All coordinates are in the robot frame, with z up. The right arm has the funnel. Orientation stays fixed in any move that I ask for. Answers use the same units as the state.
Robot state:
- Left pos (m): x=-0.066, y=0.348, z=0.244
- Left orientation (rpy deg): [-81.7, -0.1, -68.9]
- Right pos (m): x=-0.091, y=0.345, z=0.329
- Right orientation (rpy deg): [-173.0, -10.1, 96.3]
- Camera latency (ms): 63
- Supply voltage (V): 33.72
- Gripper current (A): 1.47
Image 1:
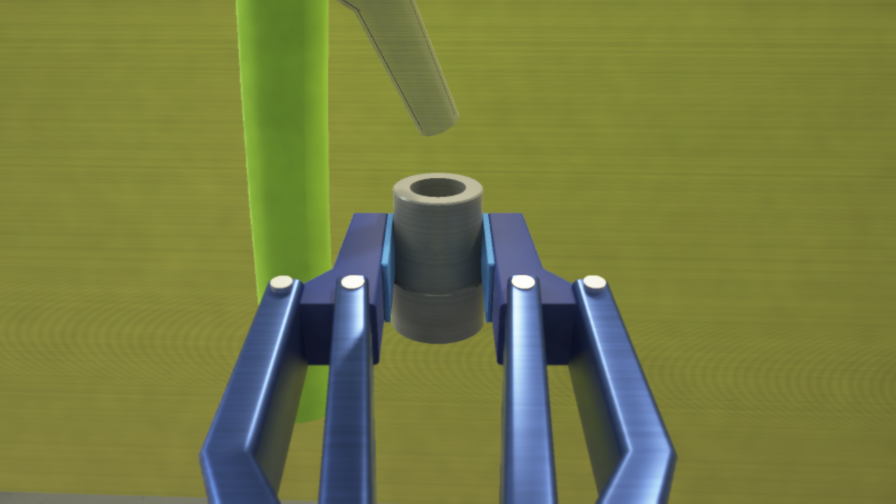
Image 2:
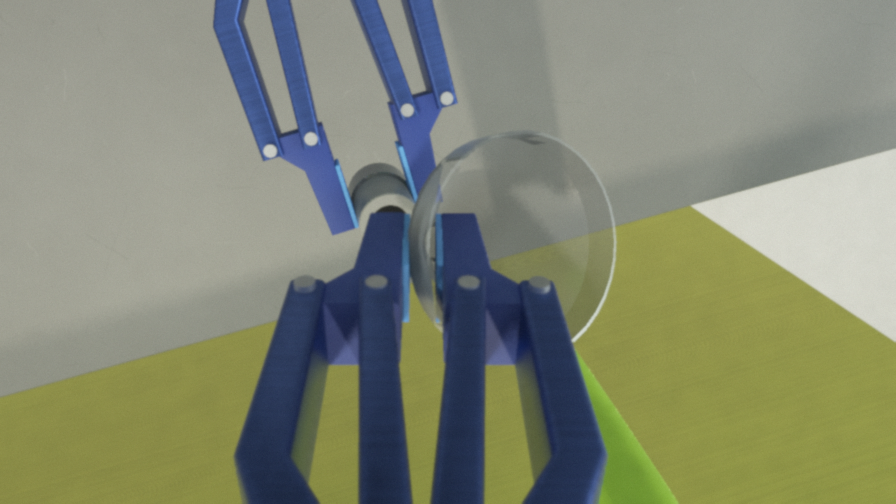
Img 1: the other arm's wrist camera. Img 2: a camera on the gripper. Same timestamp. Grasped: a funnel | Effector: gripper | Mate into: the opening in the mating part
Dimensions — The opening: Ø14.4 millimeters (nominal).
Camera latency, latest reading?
63 ms

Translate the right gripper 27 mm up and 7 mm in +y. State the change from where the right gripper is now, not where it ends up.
x=0.000, y=0.007, z=0.027
